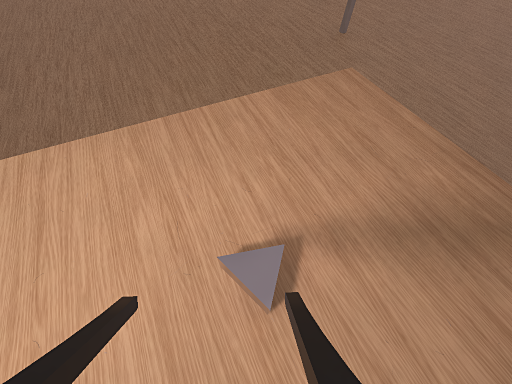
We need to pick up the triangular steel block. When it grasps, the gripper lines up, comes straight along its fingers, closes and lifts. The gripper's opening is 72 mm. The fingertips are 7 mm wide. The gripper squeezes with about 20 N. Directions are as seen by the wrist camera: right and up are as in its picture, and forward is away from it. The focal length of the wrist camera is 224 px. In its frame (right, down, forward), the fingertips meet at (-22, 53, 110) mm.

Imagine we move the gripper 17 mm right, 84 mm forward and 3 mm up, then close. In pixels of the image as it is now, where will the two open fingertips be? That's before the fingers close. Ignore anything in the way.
(208, 250) and (291, 249)

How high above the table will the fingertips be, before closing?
34 mm

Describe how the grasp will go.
The fingers miss it, and close on air.

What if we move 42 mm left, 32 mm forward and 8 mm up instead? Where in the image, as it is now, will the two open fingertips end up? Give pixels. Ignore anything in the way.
(98, 264) and (213, 261)

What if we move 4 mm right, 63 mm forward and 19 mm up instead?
(186, 236) and (279, 234)

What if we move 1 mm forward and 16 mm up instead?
(138, 269) and (284, 266)

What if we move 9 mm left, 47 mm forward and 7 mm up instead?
(161, 258) and (264, 256)
